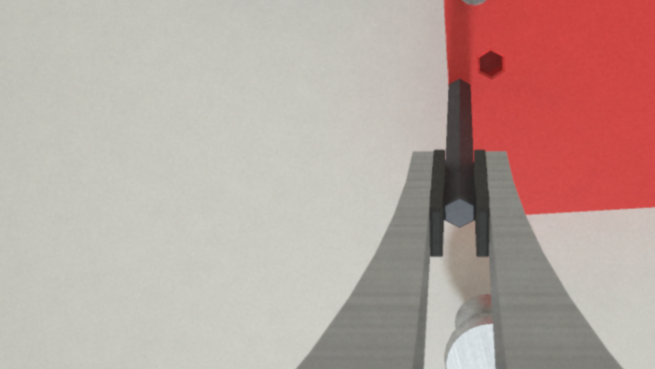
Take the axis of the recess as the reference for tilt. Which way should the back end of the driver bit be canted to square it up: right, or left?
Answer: It should be canted right.
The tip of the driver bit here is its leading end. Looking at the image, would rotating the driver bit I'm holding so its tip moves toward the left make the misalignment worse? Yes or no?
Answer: No
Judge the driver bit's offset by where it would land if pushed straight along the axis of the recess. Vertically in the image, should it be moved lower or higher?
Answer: Higher
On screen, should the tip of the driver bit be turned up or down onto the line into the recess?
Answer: down
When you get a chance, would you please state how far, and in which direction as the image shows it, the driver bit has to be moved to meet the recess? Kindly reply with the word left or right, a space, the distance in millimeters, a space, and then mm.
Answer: right 6.0 mm
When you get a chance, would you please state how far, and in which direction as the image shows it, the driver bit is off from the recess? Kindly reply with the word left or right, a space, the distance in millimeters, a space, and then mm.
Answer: left 6.0 mm
